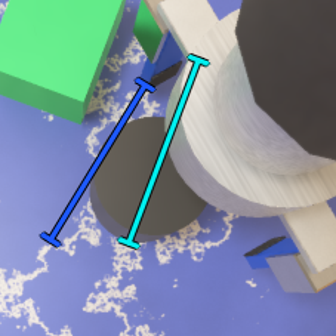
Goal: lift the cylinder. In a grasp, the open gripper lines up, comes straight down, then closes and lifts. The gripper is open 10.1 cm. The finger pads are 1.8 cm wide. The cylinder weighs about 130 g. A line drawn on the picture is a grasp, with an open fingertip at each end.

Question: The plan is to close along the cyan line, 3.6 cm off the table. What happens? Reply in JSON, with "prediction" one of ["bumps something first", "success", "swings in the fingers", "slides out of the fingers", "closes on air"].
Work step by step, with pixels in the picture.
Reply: Open fingertips: (128, 242) and (198, 60)
Way in: clear.
The fingers overlap it by 2.0 cm from their tips.
Width at the pads: 5.6 cm
Once gripped, the pads press on it head-on.
Weight: about 130 g
Center of mass: (146, 184), 0.2 cm horizontally from the middle of where it's gripped
The pads can hold that.
Answer: {"prediction": "success"}
